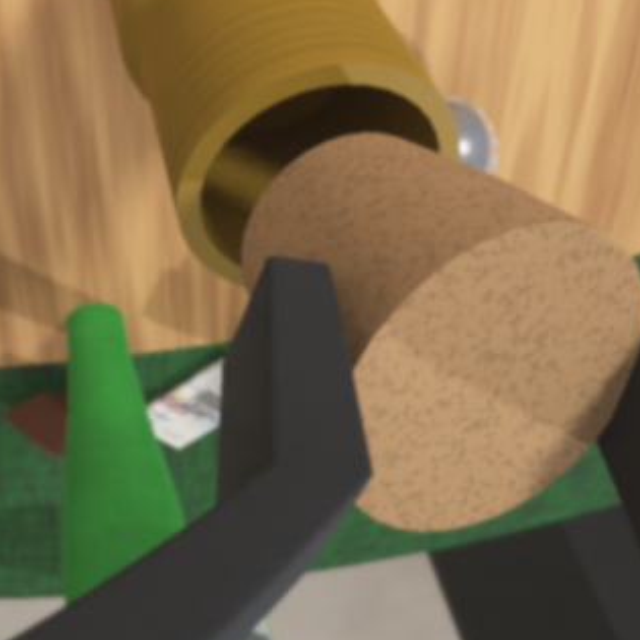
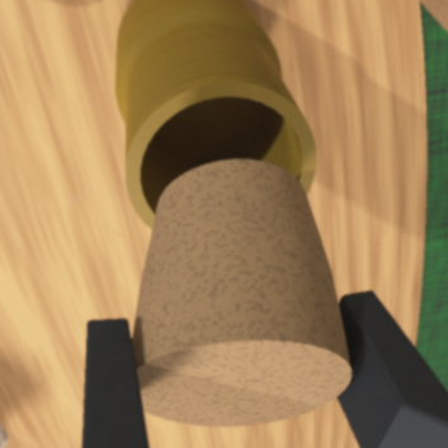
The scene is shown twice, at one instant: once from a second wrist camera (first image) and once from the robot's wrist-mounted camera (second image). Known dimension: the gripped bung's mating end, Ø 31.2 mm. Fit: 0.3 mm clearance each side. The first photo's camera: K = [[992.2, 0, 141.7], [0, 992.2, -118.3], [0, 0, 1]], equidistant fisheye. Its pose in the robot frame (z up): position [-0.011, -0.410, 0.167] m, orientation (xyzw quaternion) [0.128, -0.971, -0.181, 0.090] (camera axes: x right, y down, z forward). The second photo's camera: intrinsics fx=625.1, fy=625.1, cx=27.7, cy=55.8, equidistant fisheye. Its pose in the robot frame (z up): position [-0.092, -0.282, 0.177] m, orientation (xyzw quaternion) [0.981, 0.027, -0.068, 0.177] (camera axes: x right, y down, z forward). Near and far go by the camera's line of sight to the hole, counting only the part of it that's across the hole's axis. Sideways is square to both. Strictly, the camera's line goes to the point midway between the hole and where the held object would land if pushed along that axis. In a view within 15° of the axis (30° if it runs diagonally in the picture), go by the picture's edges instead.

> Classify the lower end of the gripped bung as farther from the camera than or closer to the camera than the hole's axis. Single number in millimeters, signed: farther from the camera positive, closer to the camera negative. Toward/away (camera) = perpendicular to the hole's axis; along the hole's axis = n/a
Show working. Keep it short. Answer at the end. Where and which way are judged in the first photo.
The first photo: leading end at (349, 240), hole at (323, 188)
The second photo: leading end at (232, 211), hole at (222, 172)
Let g be the gap along the axis, d the offset away from the first photo's camera, and s the offset to the right in the first photo
s ≈ 0.4 mm
In the first photo it looks 7.0 mm out along the axis: 0.69 g + 0.72 d = 7.0
In the second photo it looks 7.1 mm out along the axis: 0.53 g - 0.81 d + 0.26 s = 7.1
Solving: g = 11.4 mm, d = -1.2 mm
Answer: -1.2
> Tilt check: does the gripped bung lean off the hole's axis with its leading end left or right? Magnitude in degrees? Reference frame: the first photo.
Left, 12°
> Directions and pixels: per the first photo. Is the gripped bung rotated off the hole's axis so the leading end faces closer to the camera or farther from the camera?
Farther
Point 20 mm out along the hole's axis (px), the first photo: (371, 298)
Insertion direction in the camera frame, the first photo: [-0.13, -0.37, 0.92]
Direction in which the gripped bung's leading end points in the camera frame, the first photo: [-0.23, -0.09, 0.97]
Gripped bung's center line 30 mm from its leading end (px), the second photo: (237, 367)
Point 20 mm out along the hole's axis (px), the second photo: (237, 234)
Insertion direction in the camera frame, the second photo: [0.14, -0.34, 0.93]
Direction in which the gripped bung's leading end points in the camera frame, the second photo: [0.17, -0.61, 0.78]
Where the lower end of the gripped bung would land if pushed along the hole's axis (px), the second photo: (224, 178)
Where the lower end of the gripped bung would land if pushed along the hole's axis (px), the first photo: (323, 180)
